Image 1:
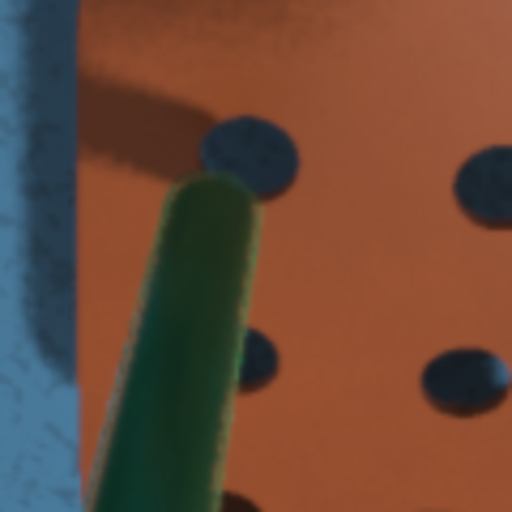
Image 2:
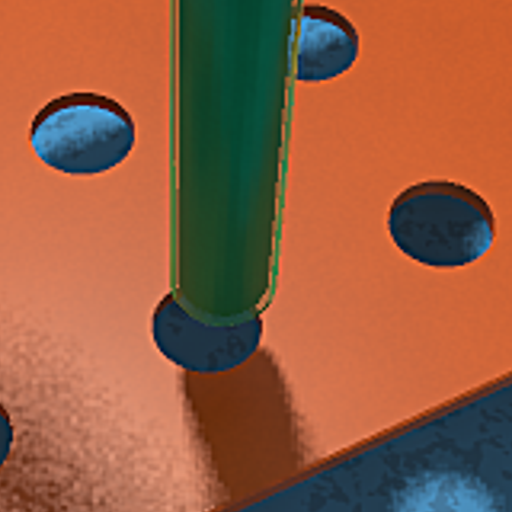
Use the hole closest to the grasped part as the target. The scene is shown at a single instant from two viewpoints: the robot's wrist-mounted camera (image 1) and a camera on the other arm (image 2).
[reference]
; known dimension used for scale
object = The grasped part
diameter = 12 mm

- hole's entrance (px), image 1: (248, 161)
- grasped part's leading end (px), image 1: (213, 208)
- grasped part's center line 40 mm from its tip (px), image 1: (167, 428)
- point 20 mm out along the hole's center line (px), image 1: (231, 250)
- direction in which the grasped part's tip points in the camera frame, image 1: [0.01, -0.45, 0.89]
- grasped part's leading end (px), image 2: (222, 286)
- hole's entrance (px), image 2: (206, 325)
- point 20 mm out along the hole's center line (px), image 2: (212, 220)
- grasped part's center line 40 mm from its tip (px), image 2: (235, 29)
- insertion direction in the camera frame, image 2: [-0.01, 0.44, 0.90]
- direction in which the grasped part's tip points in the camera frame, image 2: [0.00, 0.43, 0.90]
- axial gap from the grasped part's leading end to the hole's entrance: 11.8 mm
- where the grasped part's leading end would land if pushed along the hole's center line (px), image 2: (218, 345)
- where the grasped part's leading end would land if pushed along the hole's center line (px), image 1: (224, 158)

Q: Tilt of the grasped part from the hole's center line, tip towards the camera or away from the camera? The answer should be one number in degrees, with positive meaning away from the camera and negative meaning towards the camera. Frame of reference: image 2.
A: 0.3

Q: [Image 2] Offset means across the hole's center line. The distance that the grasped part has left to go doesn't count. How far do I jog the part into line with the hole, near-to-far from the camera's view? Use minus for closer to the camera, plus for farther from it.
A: +2.7 mm

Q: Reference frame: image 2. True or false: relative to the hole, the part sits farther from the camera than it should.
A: False
